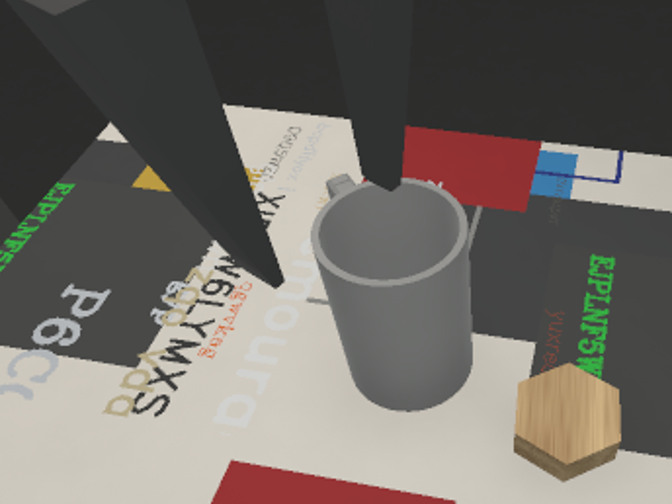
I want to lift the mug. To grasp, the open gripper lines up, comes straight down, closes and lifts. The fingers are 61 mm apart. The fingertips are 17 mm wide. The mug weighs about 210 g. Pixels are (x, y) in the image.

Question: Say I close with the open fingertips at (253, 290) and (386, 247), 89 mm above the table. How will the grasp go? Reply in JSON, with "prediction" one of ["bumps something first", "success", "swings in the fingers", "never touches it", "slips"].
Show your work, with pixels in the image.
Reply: Way in: clear.
The fingers overlap it by 10 mm from their tips.
Width at the pads: 4 mm
Once gripped, the pads press on it head-on.
Weight: about 210 g
Center of mass: (397, 301), 32 mm horizontally from the middle of where it's gripped
The pads can hold that.
Answer: {"prediction": "success"}
